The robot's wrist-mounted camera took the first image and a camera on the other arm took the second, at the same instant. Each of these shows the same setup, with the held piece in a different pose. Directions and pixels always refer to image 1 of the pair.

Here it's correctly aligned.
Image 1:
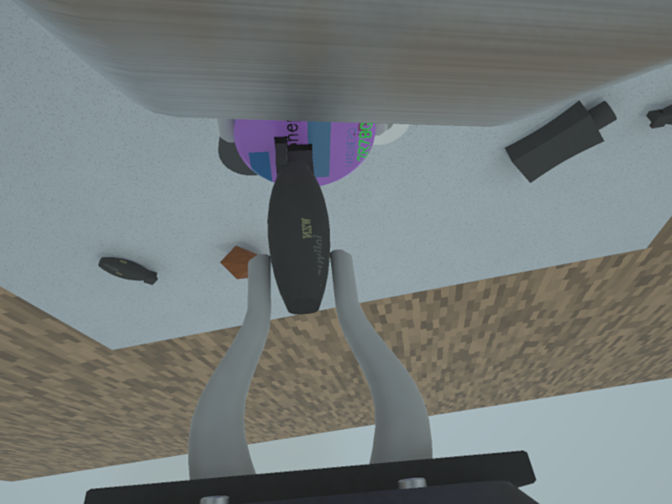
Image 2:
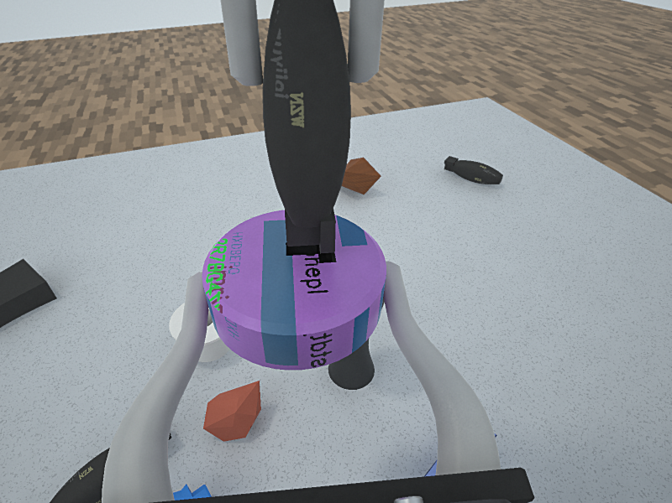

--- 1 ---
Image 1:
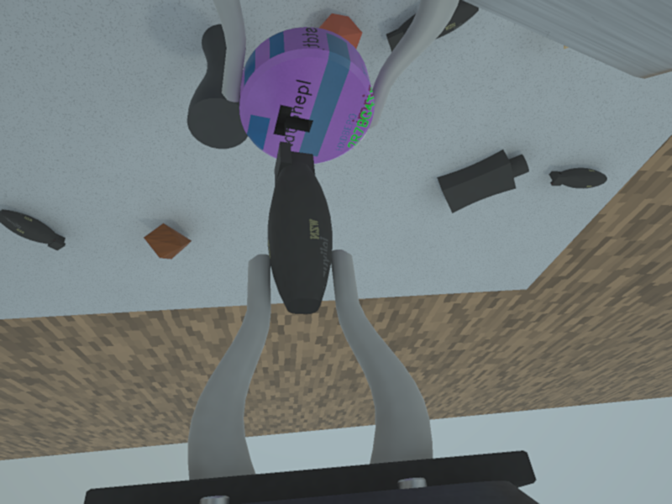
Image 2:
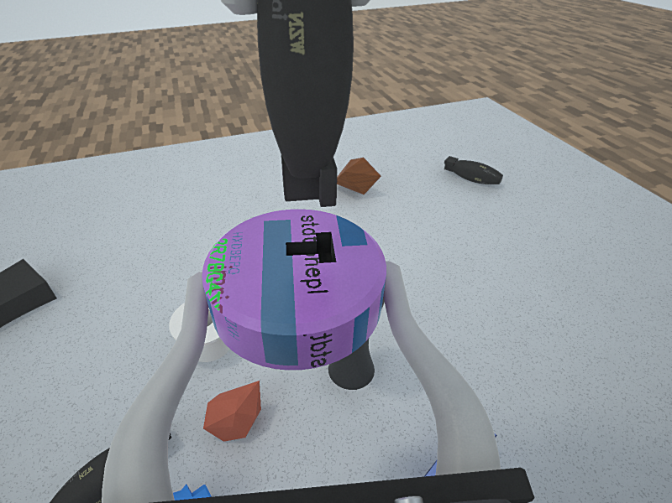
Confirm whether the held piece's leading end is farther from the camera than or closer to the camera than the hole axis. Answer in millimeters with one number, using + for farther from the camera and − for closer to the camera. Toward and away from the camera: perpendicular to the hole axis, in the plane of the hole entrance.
2

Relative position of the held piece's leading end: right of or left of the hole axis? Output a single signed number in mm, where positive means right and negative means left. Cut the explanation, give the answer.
-1

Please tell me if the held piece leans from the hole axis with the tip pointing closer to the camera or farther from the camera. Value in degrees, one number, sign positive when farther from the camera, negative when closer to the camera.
0
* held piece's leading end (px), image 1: (294, 156)
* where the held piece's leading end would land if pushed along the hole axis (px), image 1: (292, 128)
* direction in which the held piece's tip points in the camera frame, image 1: [-0.08, -0.81, 0.58]
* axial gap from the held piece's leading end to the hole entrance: 16 mm

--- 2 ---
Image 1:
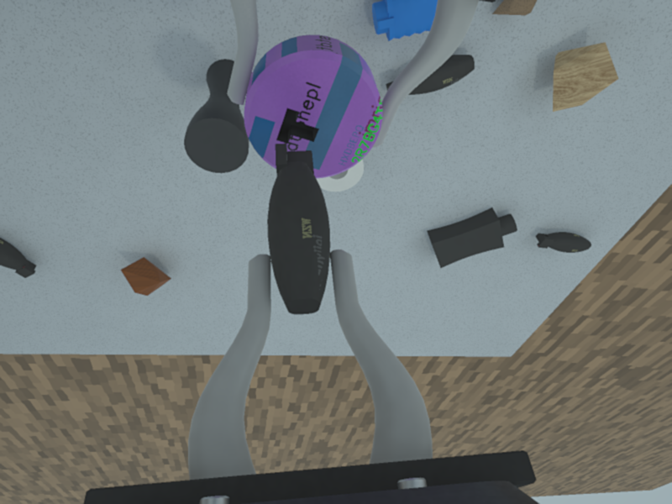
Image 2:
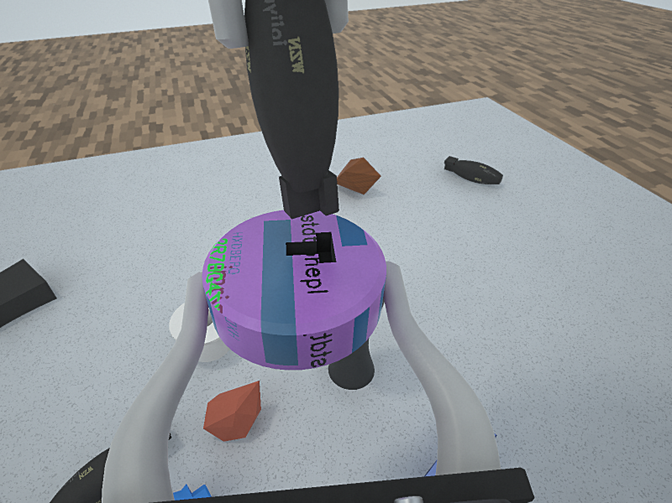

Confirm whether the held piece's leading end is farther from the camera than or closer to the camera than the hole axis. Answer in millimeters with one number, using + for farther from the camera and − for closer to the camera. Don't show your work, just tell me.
5

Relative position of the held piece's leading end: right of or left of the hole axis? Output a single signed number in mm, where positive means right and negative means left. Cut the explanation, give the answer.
-2

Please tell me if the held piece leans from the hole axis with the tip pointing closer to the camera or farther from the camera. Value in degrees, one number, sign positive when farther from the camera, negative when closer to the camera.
-9
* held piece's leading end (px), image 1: (294, 156)
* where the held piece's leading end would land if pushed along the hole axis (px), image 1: (294, 142)
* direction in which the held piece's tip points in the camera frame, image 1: [-0.08, -0.82, 0.57]
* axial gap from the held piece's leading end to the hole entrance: 9 mm
